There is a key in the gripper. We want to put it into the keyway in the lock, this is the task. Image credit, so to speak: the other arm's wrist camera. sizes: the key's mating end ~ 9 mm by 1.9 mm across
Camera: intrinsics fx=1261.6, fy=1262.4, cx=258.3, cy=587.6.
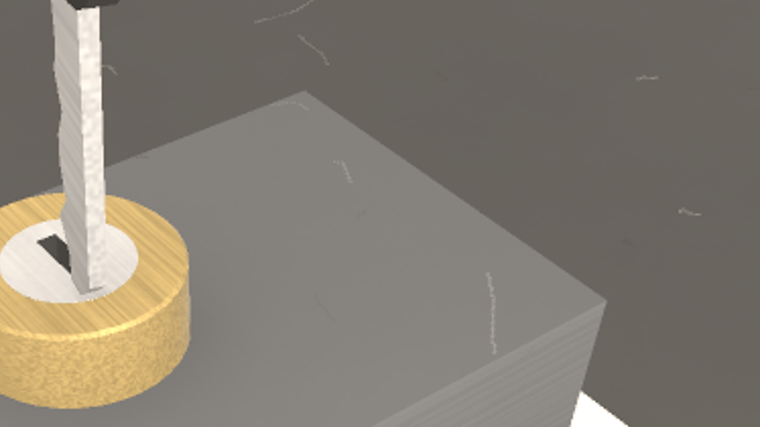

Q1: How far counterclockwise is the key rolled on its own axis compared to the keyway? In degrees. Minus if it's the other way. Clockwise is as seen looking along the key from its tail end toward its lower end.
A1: -13
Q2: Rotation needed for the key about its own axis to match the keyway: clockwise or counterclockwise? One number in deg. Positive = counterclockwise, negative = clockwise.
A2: 13
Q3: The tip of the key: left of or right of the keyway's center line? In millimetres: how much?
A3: Right, 1.4 mm
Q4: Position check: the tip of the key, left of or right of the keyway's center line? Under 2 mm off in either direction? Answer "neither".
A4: neither
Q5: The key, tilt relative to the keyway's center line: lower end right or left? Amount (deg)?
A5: Left, 3°
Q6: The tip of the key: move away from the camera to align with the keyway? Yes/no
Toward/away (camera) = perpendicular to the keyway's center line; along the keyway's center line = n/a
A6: Yes
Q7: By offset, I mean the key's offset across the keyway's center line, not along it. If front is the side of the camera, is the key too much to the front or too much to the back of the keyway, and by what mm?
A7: Too much to the front, 5.0 mm.
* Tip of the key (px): (84, 285)
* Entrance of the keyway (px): (68, 259)
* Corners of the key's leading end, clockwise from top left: (71, 279), (88, 275), (97, 290), (80, 294)
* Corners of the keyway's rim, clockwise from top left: (35, 241), (55, 233), (102, 277), (82, 286)
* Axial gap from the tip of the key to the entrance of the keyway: 0.2 mm
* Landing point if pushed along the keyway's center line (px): (84, 286)
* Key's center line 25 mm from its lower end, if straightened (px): (60, 58)
